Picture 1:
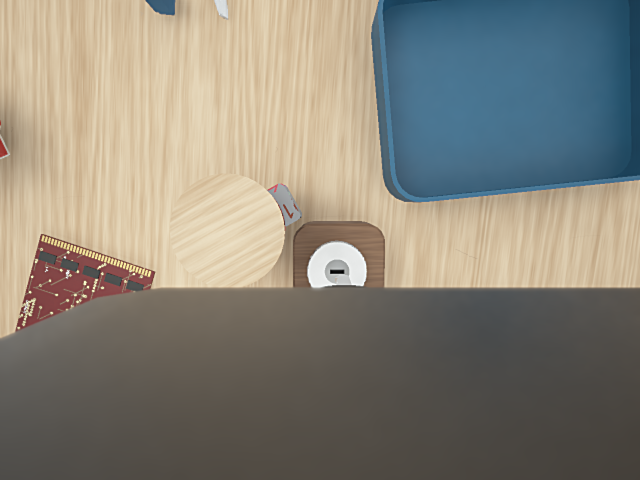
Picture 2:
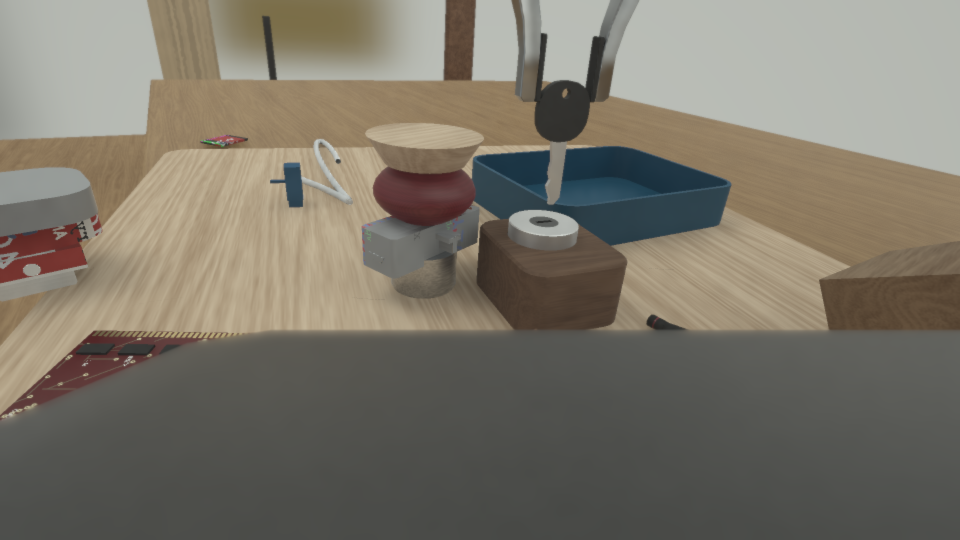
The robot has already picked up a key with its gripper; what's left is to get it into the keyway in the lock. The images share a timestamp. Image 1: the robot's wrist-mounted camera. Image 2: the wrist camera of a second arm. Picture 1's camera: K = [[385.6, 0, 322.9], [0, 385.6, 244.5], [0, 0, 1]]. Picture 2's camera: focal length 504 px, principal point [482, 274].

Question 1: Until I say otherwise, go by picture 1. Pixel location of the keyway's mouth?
[337, 271]

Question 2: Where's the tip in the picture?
[341, 276]

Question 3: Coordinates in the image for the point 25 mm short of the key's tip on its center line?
[343, 286]

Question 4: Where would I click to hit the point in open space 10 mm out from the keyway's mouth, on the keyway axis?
[337, 275]

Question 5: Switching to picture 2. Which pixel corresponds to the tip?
[550, 203]

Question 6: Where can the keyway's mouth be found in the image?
[543, 221]

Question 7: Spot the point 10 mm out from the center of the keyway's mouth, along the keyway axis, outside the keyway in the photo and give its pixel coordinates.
[546, 200]

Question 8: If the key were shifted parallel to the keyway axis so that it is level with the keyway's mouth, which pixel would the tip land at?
[547, 222]

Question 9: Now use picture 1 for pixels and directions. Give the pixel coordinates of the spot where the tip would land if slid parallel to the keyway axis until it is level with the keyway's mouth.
[340, 273]

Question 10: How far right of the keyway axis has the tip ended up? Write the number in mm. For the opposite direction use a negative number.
2

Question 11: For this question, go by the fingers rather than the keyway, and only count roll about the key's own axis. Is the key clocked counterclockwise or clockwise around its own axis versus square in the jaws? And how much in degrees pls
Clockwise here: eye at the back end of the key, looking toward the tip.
0.0°

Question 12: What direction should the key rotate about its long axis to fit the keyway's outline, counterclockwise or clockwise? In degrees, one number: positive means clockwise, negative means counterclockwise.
0.0
